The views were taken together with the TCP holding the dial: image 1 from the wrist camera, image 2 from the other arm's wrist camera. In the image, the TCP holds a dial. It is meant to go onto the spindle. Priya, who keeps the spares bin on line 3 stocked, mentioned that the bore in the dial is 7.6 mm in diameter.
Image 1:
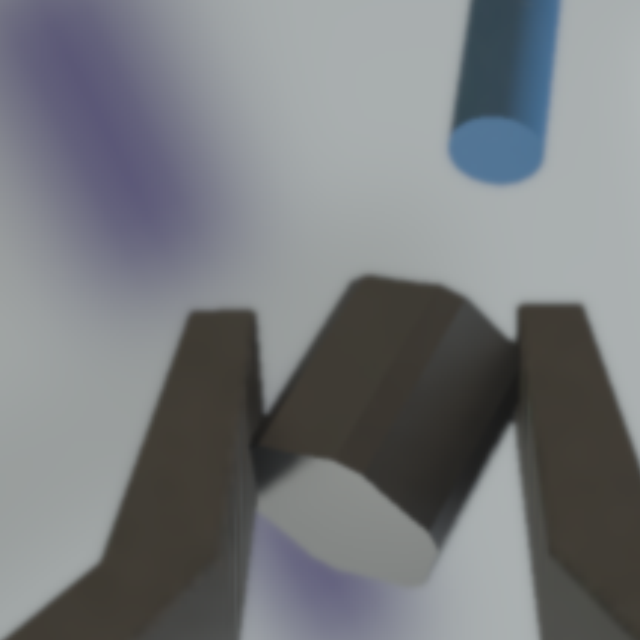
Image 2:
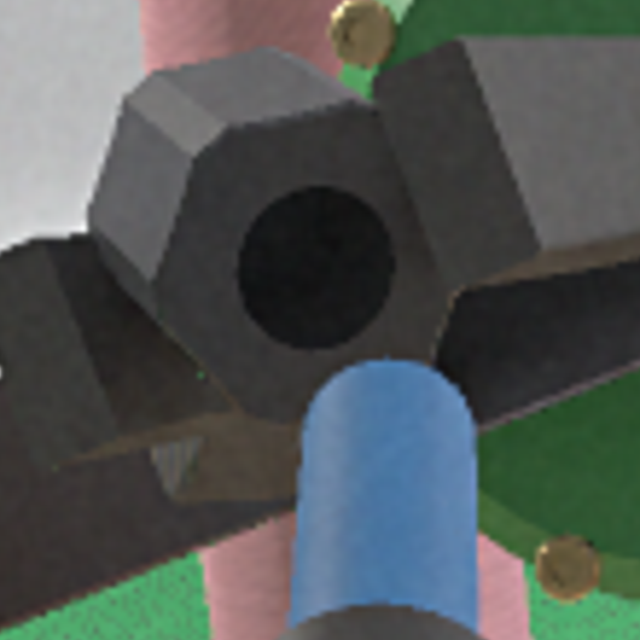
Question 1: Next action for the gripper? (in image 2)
Tilt the dial's rear end 17° right and 9° closer to the camera, pivoting on its leading end. Move the dial 4 mm right and 1 mm farther from the camera. Then push it straight on.

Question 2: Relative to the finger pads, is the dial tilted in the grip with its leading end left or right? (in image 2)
right
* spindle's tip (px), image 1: (495, 152)
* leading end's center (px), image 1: (437, 345)
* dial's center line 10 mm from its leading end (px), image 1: (373, 455)
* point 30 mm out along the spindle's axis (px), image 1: (450, 502)
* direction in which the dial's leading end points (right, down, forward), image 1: [0.44, -0.78, 0.45]
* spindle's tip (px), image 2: (389, 440)
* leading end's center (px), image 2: (316, 269)
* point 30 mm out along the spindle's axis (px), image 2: (396, 188)
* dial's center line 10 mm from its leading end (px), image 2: (262, 223)
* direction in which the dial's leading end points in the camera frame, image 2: [0.29, 0.44, -0.85]
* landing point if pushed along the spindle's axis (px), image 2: (304, 410)
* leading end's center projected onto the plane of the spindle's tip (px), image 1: (461, 175)

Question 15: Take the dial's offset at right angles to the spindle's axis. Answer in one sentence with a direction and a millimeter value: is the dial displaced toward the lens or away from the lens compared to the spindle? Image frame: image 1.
It is displaced 3 mm away from the lens.

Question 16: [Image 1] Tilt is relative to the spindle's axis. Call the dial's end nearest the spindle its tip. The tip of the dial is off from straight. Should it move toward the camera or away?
away

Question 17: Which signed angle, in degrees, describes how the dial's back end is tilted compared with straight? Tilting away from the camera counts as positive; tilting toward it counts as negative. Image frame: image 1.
+2°
